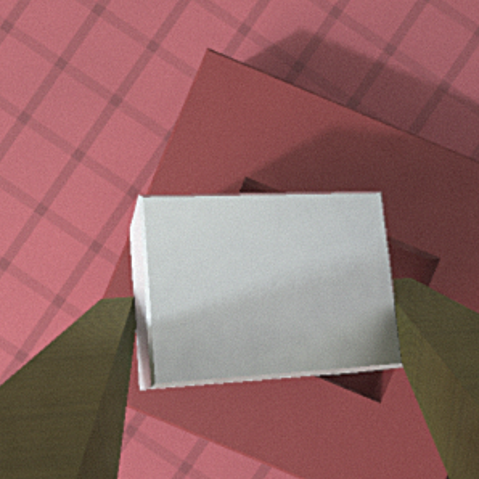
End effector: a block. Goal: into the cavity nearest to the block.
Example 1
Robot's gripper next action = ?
Tilt the block's back end 12 degrees left and 9 degrees down in the image, pivoting on its leading end. Twist it 26 degrees clockwise, as seen from its back end. Shift the block 17 mm right and 3 mm up in the image. Then guide it straight in.
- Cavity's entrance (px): (312, 289)
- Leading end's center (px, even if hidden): (241, 302)
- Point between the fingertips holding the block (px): (256, 298)
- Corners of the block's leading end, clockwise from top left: (133, 233), (331, 227), (347, 369), (142, 386)
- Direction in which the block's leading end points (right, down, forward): [-0.21, 0.17, 0.96]
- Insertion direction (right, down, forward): [-0.01, 0.01, 1.00]
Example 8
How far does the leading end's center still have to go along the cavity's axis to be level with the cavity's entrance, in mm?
Hard to tell from nearly end-on: about 6 to 23 mm. A side view would settle it.
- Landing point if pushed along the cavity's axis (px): (240, 301)
